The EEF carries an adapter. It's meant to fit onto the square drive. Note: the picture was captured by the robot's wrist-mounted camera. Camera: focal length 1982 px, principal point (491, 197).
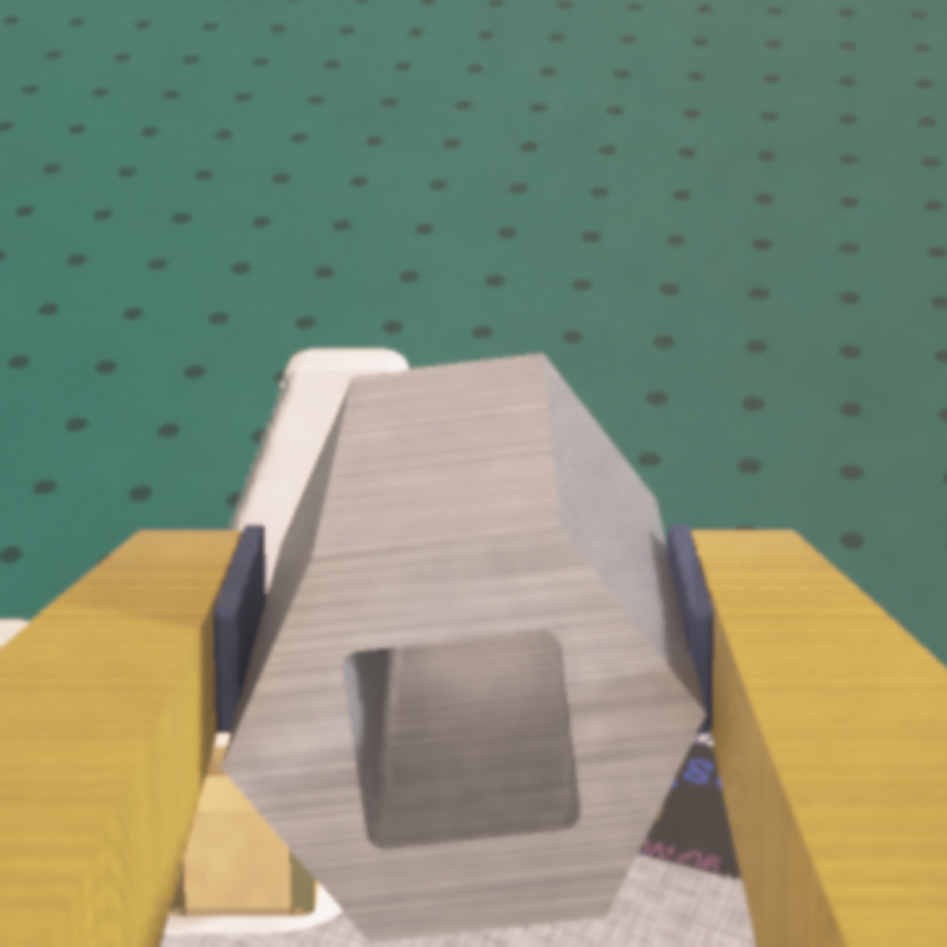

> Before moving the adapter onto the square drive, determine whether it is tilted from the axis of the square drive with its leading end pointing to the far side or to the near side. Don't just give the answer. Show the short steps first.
Leading end at (468, 519)
30 mm back along its center line: (463, 694)
If it were straight, that would be at (462, 680)
The difference has a component of 13.8 px to the far side
At about 14.92 px/mm, that's 13.8 / 14.92 = 0.9 mm
Its tail end leans asin(0.9 / 30) = 2° that way, so its leading end points to the near side
So: near side
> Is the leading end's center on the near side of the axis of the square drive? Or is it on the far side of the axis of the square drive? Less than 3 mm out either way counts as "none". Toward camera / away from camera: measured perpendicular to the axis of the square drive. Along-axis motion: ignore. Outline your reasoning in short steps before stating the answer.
Leading end at (468, 519), square drive at (236, 859)
Gap along the axis ≈ 4.4 mm
Pushed straight on, it lands at (468, 500)
Its miss has a component of 390.1 px to the near side
Scale that way ≈ 11.53 px/mm
Offset = 390.1 / 11.53 = 33.8 mm
So: near side
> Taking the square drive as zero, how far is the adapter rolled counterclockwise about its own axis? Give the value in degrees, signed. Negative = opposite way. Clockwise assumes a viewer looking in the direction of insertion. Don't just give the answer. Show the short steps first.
Across its leading end, its midline runs from (292, 539) to (643, 499)
Matched to the square drive, that would run from (291, 519) to (644, 519)
So it's rolled about 7° counterclockwise
So: 7
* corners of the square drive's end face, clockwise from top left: (171, 800), (298, 800), (301, 917), (175, 917)
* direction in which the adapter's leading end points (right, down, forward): [0.00, -0.21, 0.98]
